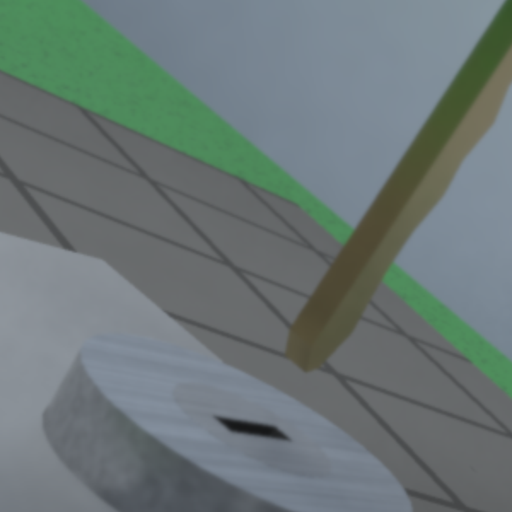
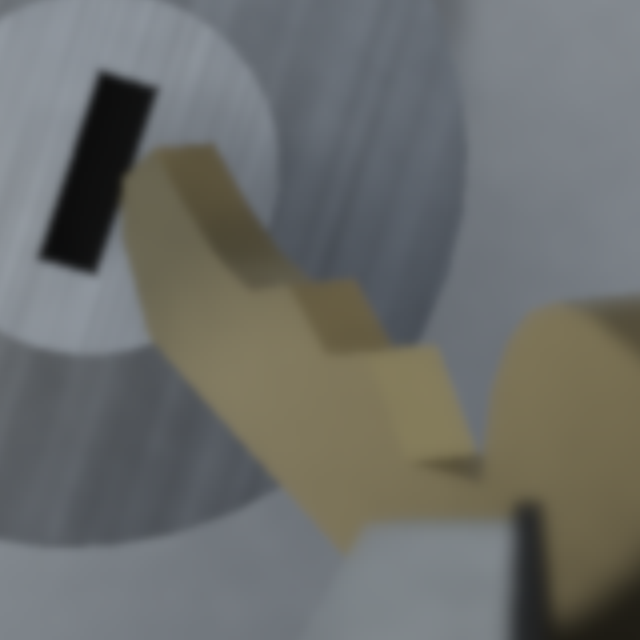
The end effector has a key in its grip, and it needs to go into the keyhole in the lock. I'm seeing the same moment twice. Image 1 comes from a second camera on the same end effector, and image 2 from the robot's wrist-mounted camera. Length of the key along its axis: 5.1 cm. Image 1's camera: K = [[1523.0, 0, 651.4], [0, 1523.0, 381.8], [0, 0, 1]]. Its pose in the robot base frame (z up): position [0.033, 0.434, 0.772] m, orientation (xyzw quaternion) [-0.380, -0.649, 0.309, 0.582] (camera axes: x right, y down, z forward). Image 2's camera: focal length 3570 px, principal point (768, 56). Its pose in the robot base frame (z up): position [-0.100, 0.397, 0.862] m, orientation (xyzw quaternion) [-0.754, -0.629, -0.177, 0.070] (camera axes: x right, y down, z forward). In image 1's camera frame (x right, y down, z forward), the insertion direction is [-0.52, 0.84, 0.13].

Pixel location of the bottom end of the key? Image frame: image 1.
(301, 361)
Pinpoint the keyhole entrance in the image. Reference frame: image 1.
(253, 429)
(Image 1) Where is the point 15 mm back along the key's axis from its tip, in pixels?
(410, 198)
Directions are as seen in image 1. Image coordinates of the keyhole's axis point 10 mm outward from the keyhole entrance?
(320, 314)
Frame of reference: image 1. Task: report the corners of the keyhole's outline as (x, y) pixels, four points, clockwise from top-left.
(211, 415), (275, 426), (293, 442), (230, 432)
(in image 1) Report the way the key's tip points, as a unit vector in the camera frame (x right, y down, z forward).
[-0.58, 0.76, 0.31]
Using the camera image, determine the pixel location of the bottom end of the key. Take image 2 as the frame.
(152, 206)
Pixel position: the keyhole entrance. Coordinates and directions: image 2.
(97, 173)
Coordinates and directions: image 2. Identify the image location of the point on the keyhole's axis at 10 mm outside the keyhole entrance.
(154, 219)
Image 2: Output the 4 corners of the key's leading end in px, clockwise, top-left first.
(123, 180), (183, 174), (181, 232), (122, 238)
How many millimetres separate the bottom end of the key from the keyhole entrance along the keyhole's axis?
6.3 mm
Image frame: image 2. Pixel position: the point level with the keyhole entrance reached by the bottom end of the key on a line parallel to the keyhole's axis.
(117, 178)
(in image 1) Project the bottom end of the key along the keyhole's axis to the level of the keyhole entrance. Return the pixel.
(259, 434)
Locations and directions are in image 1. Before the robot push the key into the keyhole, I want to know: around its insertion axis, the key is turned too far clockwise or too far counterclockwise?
Too far counterclockwise
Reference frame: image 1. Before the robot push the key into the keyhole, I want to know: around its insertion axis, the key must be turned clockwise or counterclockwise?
Clockwise
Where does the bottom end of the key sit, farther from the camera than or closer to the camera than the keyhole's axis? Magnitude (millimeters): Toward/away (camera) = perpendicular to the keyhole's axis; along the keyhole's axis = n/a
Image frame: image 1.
0.4 mm closer
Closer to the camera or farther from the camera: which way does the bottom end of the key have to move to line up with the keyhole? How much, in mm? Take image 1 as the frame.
0.4 mm farther
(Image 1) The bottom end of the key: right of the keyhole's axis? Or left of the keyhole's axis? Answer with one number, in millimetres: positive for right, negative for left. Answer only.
+0.6
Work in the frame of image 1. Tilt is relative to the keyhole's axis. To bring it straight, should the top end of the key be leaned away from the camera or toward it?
Lean it 11.3 degrees away from the camera.
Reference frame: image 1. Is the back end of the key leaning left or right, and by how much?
Right, 3.1°
